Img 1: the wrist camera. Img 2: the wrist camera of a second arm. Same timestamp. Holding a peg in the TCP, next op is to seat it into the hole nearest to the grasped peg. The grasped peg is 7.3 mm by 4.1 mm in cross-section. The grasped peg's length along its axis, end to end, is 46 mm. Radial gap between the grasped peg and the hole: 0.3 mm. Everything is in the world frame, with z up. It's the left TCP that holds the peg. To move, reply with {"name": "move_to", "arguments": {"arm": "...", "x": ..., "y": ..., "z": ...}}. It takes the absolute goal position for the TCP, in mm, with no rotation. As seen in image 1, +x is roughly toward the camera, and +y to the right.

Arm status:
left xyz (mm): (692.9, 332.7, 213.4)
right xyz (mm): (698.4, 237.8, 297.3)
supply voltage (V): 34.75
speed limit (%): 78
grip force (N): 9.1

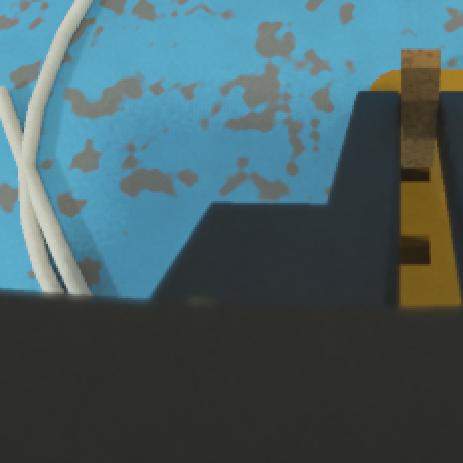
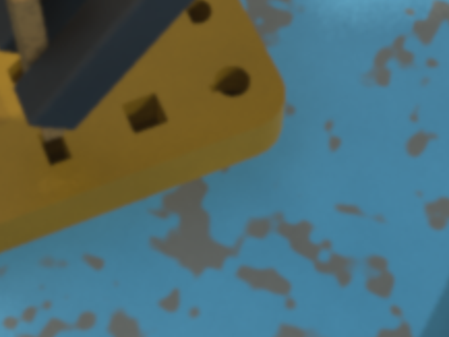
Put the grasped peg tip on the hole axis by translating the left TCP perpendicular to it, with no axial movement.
{"name": "move_to", "arguments": {"arm": "left", "x": 692.9, "y": 332.1, "z": 213.4}}
